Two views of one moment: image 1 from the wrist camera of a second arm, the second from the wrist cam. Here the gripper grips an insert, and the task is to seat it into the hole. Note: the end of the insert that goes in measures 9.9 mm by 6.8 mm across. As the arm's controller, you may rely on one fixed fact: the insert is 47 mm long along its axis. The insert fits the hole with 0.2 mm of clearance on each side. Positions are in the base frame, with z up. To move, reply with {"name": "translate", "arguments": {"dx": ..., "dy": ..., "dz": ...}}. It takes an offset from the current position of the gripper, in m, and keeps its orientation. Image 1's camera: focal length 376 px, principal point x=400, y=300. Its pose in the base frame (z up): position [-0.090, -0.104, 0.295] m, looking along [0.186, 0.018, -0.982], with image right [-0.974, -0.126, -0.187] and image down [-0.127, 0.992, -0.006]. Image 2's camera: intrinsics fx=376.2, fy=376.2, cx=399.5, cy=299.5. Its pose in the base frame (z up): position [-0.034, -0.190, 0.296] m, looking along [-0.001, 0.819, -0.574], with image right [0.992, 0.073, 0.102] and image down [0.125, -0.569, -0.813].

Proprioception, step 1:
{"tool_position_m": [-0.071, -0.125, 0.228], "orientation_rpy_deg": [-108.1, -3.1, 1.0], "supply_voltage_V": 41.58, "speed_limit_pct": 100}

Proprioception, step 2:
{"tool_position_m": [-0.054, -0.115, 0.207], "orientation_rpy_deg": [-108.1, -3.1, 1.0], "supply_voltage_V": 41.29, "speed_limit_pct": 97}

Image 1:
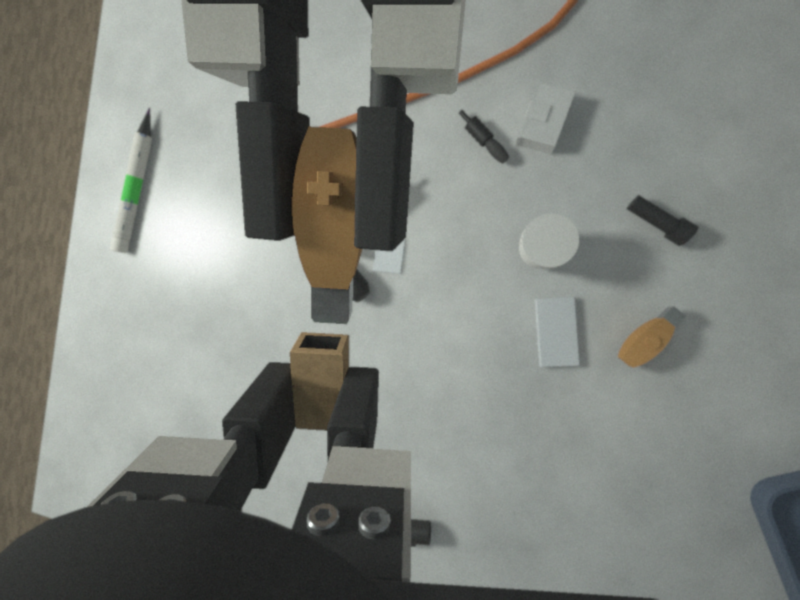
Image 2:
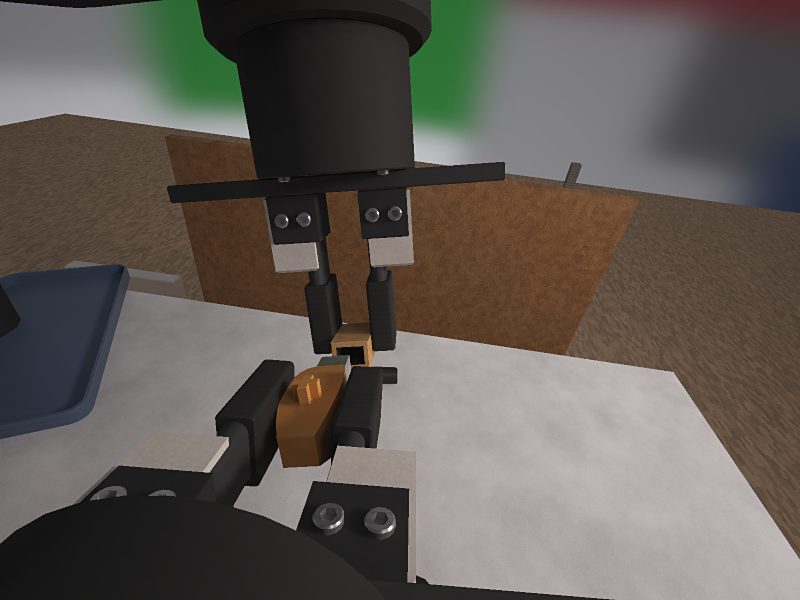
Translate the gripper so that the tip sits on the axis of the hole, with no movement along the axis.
{"name": "translate", "arguments": {"dx": 0.004, "dy": 0.000, "dz": 0.000}}

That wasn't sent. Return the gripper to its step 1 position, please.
{"name": "translate", "arguments": {"dx": -0.017, "dy": -0.010, "dz": 0.021}}
